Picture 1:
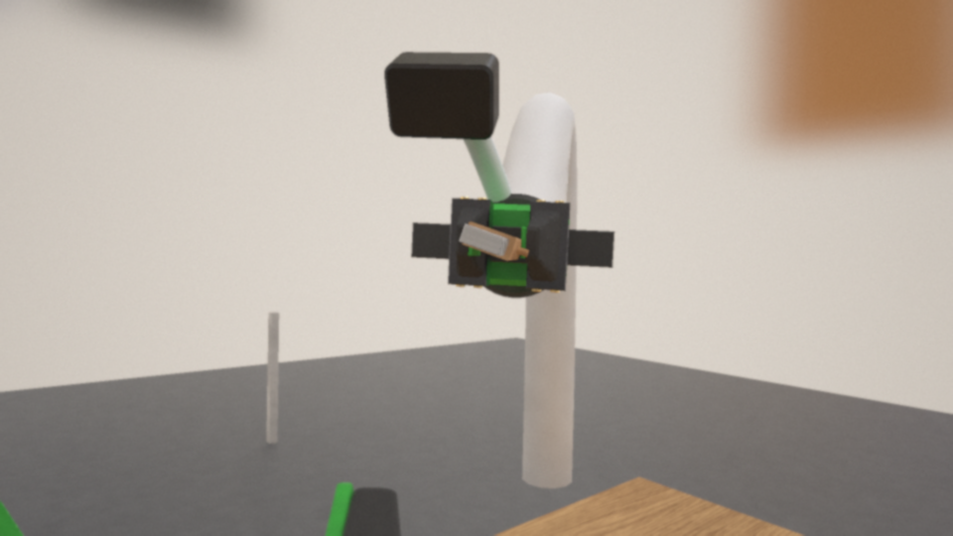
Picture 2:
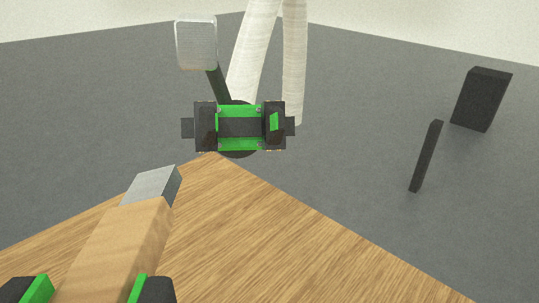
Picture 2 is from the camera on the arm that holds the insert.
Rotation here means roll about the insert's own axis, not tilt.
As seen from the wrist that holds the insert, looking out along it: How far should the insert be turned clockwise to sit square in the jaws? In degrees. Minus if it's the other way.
17
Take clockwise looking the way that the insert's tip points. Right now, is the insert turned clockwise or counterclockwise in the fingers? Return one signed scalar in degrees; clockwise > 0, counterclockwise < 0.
-17
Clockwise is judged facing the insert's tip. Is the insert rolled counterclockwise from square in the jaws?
no
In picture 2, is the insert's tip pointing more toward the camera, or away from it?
away
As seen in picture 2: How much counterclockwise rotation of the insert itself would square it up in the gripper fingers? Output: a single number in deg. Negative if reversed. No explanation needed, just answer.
-17
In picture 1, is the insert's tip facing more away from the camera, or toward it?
toward
